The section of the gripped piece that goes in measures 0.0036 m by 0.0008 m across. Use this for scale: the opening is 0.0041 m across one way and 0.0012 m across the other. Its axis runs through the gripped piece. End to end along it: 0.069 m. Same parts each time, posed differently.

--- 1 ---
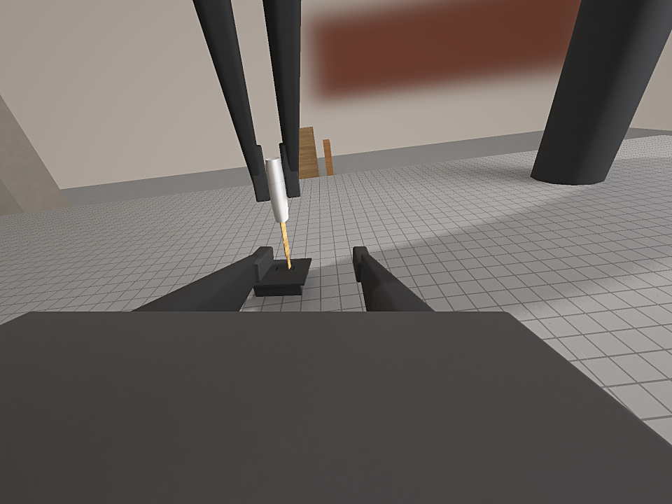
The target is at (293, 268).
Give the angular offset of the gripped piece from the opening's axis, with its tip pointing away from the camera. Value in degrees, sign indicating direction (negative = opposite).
1.3

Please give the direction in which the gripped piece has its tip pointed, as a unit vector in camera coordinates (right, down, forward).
[0.04, 0.87, 0.50]

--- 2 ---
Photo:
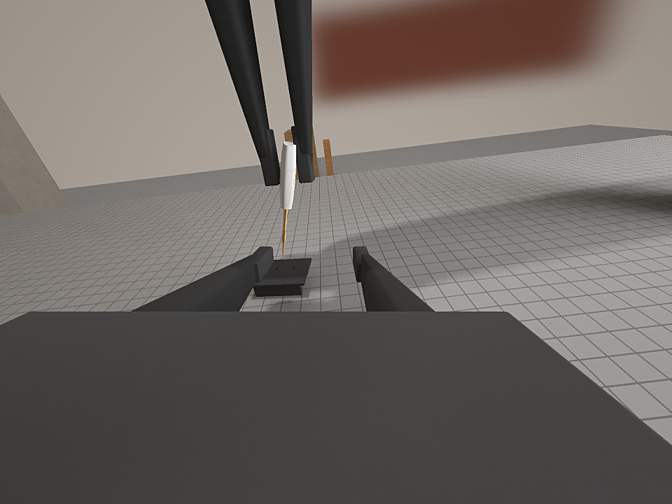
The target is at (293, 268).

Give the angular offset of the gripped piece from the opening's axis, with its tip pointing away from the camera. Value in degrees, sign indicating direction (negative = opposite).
8.1

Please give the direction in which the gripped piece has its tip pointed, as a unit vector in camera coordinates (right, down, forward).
[-0.16, 0.82, 0.55]

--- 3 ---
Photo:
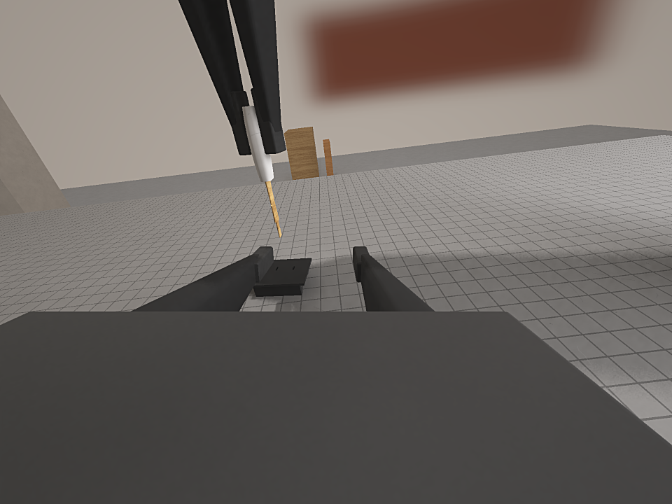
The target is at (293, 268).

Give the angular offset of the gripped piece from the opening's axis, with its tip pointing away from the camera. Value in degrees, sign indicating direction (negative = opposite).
0.0

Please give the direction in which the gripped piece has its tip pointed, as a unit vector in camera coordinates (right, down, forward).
[0.11, 0.86, 0.49]

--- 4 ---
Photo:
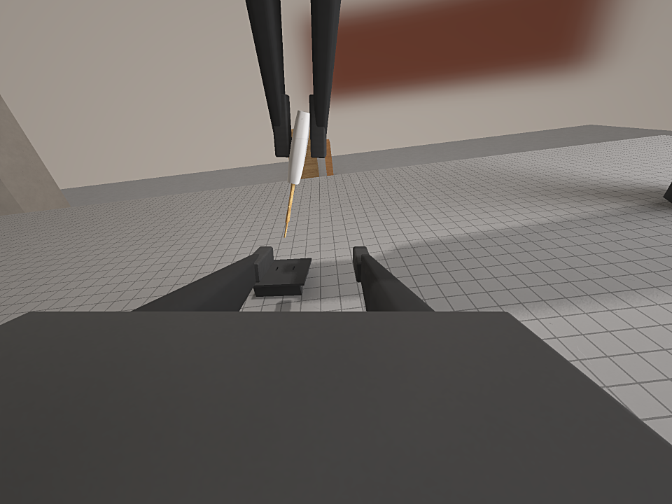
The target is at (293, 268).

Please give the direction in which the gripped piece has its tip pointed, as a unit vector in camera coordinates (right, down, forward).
[-0.23, 0.85, 0.47]

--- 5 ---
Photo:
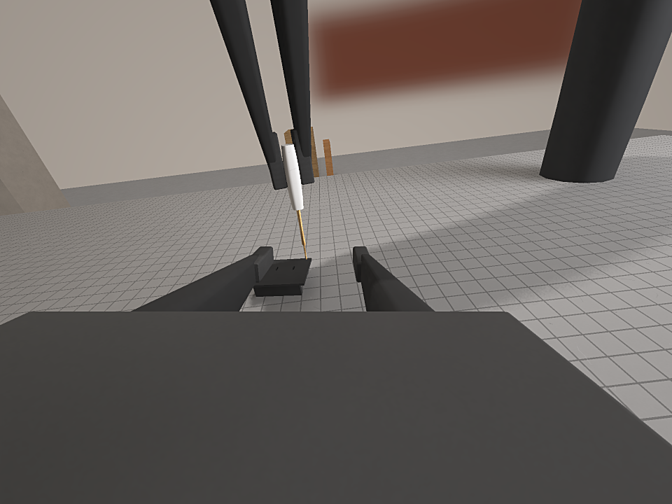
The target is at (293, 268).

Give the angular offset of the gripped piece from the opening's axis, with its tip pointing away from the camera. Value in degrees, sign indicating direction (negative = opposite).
-1.0

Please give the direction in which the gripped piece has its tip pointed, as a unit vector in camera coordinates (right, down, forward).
[0.09, 0.88, 0.47]

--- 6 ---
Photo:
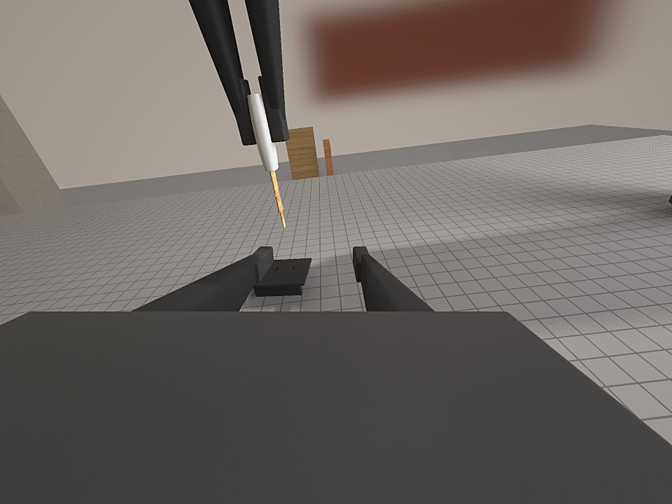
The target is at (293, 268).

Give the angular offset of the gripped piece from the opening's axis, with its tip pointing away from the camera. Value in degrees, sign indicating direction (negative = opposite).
0.0

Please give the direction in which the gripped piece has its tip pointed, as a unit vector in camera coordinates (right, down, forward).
[0.11, 0.86, 0.49]

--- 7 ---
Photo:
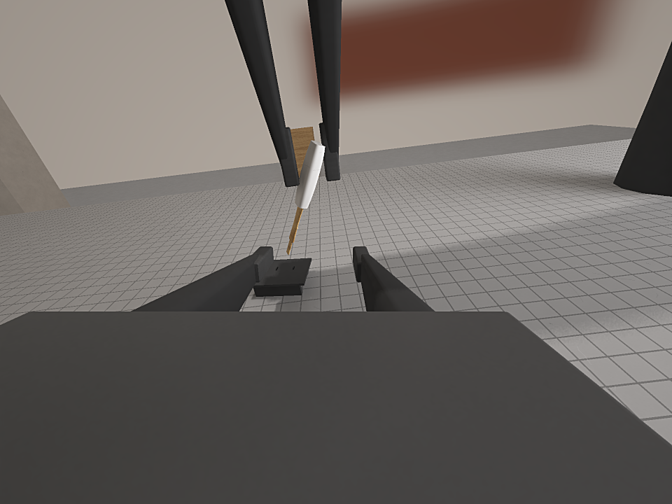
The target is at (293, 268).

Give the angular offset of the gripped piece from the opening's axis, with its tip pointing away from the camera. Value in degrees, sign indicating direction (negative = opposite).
8.3

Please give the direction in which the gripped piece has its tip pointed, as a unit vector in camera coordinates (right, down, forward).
[-0.31, 0.81, 0.49]
